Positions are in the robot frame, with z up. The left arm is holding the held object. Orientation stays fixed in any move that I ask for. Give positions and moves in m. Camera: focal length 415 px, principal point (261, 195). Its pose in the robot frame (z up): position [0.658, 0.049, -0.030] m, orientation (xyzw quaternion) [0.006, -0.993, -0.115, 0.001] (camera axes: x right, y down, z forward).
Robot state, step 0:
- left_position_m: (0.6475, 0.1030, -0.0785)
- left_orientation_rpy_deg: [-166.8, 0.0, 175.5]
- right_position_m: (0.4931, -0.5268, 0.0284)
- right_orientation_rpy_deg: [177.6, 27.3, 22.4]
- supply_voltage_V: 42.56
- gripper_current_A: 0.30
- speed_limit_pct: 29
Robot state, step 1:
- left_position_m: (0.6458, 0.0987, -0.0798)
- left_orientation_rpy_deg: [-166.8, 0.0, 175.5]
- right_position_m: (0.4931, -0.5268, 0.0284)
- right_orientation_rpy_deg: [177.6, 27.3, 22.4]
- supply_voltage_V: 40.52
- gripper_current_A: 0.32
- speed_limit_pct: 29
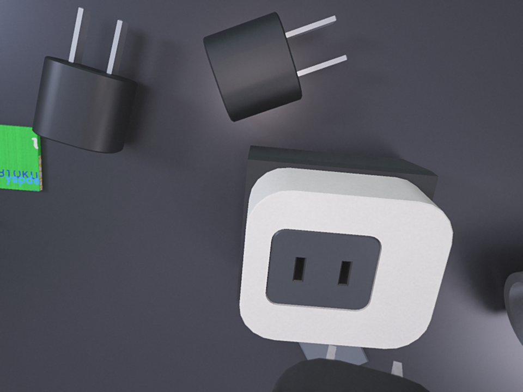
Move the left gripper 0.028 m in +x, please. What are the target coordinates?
(0.6738, 0.0987, -0.0798)
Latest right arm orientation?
[177.6, 27.3, 22.4]
